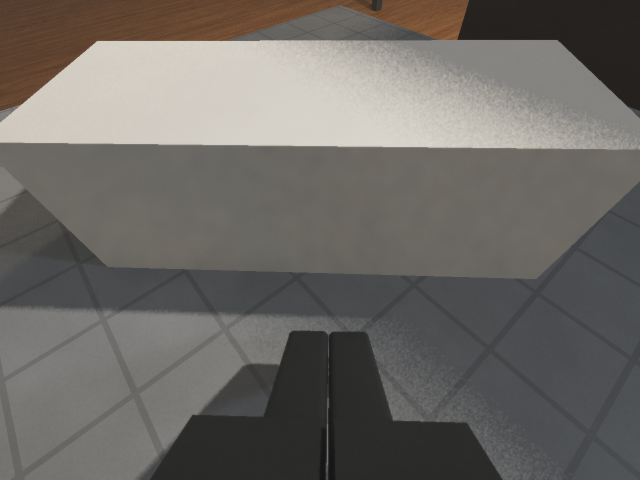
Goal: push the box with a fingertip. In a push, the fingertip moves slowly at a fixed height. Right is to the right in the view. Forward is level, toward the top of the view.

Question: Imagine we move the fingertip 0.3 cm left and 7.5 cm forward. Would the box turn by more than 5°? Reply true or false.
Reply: false

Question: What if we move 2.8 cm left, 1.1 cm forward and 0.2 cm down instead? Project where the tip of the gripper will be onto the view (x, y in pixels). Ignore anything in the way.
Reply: (247, 319)

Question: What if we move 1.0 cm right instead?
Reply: (359, 349)
